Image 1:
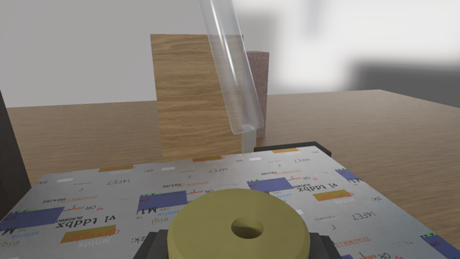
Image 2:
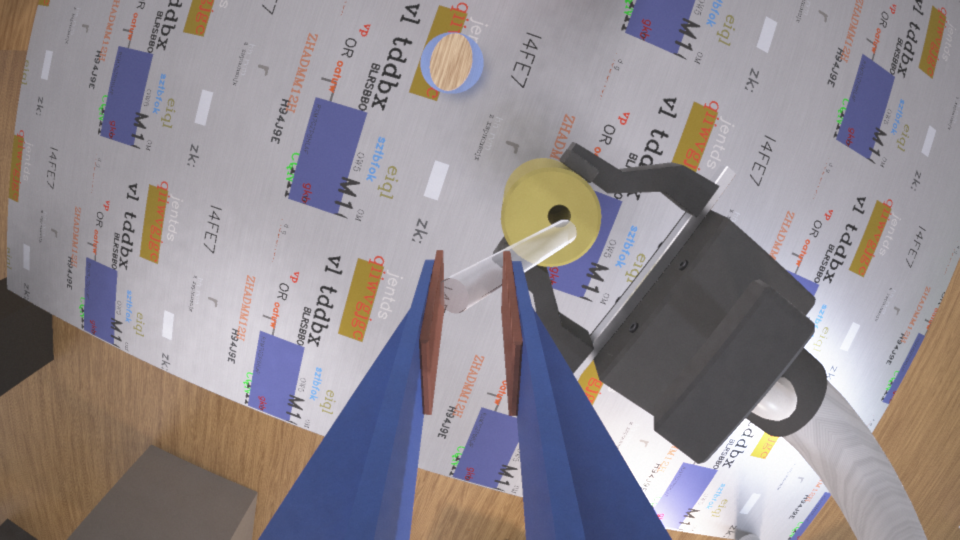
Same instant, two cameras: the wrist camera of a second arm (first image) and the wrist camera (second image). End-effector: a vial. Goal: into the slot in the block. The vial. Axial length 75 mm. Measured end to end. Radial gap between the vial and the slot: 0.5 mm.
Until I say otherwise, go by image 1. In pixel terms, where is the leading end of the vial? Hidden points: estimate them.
[249, 130]
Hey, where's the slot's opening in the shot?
[247, 227]
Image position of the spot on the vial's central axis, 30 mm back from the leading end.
[219, 16]
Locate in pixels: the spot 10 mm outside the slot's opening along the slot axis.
[248, 196]
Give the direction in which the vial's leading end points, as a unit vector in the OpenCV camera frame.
[0.25, 0.97, -0.05]
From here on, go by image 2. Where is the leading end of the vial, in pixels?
[566, 231]
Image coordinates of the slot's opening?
[559, 216]
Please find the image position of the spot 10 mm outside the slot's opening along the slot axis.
[561, 220]
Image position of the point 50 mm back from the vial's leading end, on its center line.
[501, 267]
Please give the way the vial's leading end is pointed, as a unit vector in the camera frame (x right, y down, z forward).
[0.48, -0.26, 0.84]
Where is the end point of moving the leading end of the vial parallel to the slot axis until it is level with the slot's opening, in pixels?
[559, 216]
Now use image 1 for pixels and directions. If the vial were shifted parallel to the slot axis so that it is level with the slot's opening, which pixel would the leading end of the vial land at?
[246, 227]
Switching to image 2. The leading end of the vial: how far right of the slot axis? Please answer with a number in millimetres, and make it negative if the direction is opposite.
0.0
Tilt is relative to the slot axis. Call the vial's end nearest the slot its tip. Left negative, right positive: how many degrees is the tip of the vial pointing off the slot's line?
25°
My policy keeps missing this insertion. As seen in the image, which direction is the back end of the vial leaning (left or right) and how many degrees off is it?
Left, 25 degrees
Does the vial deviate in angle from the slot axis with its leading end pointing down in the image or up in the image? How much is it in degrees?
Up, 1°
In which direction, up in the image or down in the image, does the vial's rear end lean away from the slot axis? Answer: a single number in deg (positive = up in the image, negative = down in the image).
-1
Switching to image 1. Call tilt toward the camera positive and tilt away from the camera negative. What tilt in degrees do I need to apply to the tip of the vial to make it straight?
-20°
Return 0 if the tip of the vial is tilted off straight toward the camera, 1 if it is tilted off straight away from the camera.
0
